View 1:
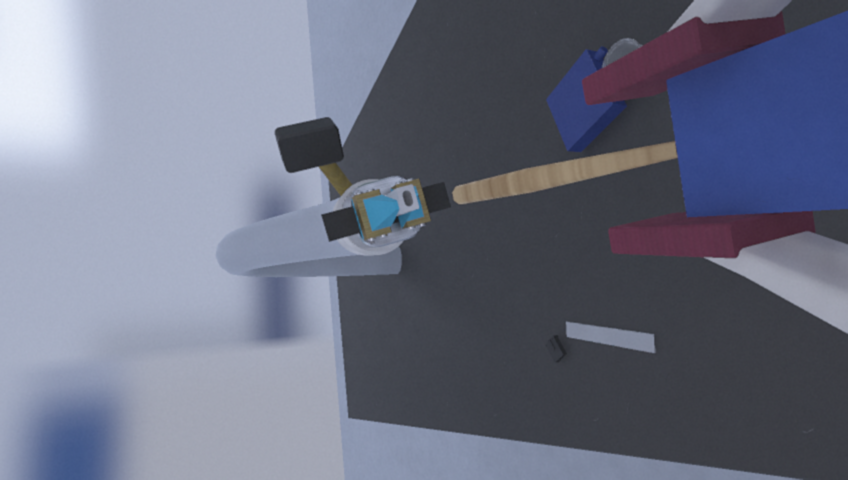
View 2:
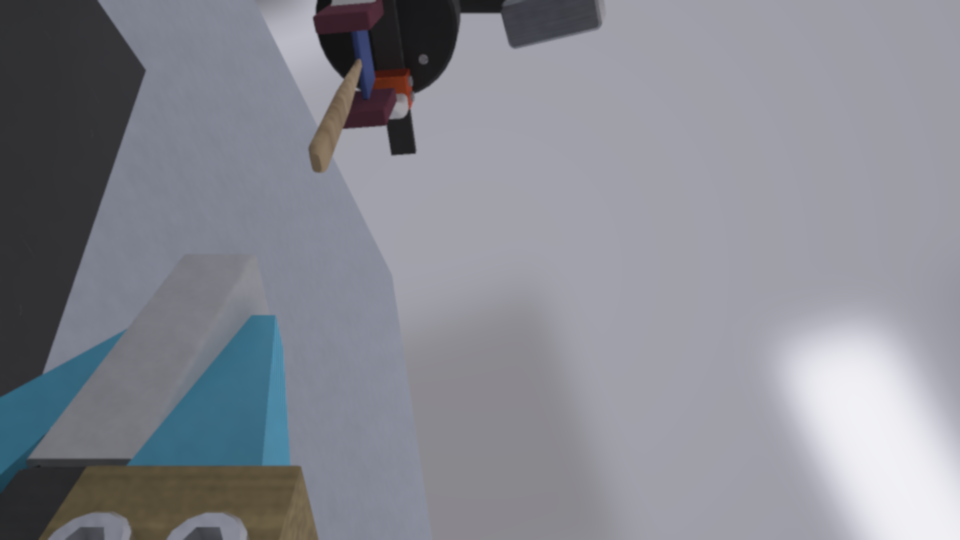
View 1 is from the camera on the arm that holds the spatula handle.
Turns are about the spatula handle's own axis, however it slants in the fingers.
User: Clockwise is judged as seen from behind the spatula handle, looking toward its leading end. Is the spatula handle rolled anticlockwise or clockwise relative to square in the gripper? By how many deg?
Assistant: 0°
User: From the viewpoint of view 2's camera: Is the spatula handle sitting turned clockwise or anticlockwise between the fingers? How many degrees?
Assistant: 0°
